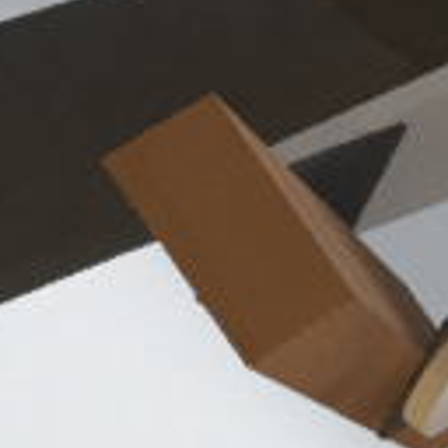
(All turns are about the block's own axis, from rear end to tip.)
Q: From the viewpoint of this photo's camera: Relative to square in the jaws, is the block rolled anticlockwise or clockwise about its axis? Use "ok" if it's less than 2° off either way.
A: Clockwise

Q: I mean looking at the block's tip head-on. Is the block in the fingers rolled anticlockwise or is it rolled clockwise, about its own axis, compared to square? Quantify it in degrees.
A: Clockwise, 18°

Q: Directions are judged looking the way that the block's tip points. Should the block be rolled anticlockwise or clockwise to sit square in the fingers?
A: Clockwise

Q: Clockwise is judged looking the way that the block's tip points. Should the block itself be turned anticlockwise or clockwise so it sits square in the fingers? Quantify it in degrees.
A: Clockwise, 18°
